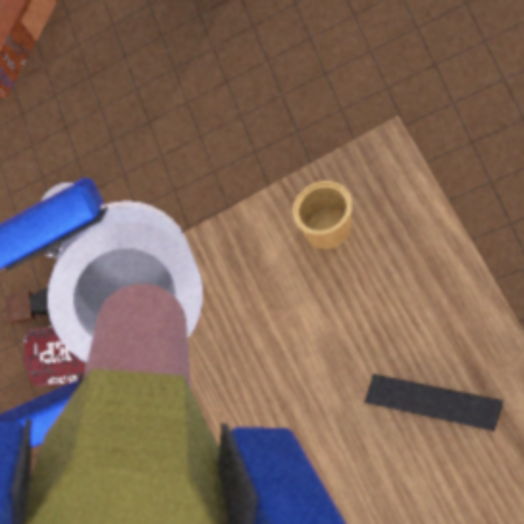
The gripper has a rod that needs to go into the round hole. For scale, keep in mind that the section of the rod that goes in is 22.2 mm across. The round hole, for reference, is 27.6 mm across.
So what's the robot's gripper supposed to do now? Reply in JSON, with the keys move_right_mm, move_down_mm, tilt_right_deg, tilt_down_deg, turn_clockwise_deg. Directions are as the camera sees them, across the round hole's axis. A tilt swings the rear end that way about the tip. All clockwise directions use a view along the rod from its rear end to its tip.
{"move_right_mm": -4.0, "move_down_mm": -1.0, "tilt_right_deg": 3, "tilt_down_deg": -3, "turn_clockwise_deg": 0}
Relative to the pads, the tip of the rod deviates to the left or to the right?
Right
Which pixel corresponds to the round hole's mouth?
[124, 299]
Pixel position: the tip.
[140, 327]
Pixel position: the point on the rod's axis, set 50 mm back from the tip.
[133, 406]
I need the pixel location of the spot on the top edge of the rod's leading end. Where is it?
[144, 283]
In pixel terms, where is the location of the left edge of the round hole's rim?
[73, 296]
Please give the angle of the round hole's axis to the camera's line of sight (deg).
14°
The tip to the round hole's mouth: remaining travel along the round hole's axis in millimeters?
Unclear when looking along the axis: about 5 to 32 mm. A look from the side would settle it.
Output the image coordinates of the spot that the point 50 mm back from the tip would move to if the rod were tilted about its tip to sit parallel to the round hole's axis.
[147, 394]
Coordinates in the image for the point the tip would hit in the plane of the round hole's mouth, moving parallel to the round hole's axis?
[138, 303]
